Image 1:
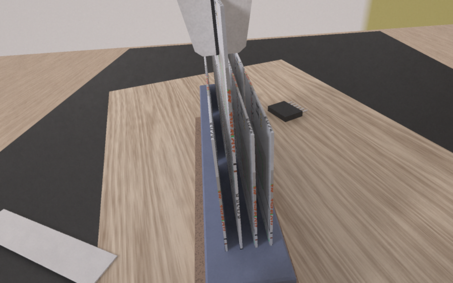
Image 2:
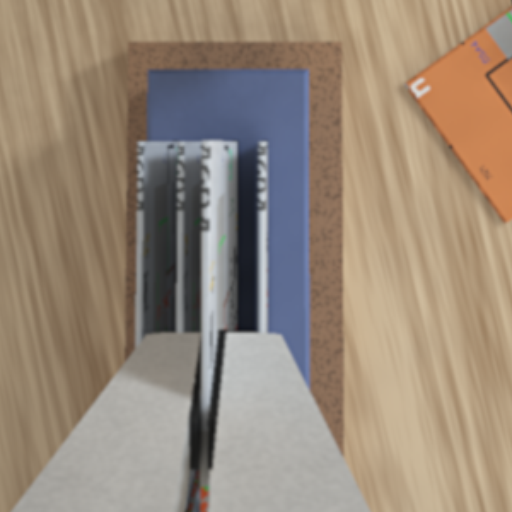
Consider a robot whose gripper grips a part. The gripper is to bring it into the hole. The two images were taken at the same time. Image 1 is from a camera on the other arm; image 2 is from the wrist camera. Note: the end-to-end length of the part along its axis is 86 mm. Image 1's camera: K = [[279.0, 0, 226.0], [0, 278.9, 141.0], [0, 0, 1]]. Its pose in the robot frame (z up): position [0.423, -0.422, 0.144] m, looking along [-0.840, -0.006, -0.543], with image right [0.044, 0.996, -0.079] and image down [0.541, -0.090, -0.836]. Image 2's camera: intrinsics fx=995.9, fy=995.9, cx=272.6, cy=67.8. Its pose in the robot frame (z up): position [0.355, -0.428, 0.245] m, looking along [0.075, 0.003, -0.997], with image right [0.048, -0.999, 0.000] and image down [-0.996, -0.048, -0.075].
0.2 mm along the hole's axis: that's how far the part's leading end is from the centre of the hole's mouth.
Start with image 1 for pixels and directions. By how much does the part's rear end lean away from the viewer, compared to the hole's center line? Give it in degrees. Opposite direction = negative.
0.0
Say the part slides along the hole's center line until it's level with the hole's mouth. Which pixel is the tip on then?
[233, 199]
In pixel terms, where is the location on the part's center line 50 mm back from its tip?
[224, 102]
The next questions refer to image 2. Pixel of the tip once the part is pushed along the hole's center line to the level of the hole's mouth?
[234, 281]
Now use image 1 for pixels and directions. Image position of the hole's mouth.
[233, 199]
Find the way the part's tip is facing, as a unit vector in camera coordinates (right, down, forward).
[0.08, 0.84, 0.54]
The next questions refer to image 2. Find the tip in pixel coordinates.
[234, 281]
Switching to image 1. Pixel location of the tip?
[233, 199]
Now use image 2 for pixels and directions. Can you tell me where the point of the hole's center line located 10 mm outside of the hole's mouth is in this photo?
[232, 289]
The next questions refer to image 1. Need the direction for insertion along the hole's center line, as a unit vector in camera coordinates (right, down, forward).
[0.08, 0.84, 0.54]
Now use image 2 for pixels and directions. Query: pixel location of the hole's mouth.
[234, 281]
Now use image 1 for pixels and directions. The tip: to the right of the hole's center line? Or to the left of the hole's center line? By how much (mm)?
0.0 mm
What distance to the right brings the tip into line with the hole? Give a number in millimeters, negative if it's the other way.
0.0
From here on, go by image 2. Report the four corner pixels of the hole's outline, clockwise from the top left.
[231, 146], [238, 146], [237, 419], [231, 419]
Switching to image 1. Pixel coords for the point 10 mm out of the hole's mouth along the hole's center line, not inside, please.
[232, 183]
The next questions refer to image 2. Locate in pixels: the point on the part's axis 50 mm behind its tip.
[221, 329]
